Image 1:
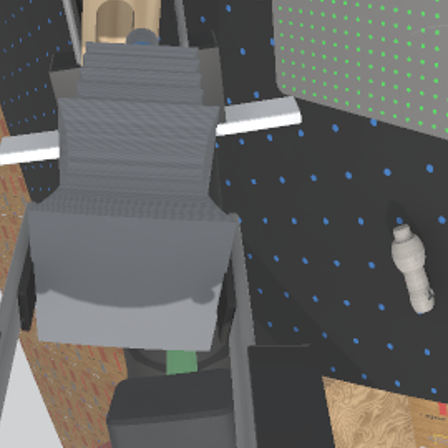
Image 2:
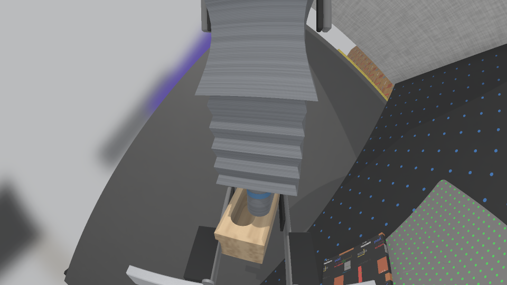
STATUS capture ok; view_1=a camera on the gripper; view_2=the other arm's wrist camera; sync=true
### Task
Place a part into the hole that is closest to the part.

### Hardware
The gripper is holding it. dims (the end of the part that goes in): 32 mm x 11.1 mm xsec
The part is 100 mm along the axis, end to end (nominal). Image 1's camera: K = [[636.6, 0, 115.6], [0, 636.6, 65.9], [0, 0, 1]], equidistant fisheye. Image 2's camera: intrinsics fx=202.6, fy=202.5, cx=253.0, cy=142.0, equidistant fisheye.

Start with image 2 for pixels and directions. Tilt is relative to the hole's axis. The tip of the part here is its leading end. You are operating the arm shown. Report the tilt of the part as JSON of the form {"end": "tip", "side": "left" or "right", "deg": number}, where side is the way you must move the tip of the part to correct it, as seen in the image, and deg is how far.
{"end": "tip", "side": "left", "deg": 2}
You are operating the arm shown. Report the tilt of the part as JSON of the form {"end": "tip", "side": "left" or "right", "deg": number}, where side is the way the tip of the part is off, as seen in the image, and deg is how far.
{"end": "tip", "side": "right", "deg": 2}
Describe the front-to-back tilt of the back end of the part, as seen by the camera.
Leaning away from the camera
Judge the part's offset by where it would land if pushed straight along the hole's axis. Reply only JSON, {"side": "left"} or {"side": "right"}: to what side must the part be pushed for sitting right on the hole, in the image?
{"side": "left"}
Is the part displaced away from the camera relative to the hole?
No
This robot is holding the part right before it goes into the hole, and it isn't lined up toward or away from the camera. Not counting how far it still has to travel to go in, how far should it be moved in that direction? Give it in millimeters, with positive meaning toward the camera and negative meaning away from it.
-5.2 mm
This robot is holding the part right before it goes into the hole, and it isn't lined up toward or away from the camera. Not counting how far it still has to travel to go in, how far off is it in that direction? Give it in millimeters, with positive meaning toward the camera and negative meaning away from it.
+5.2 mm
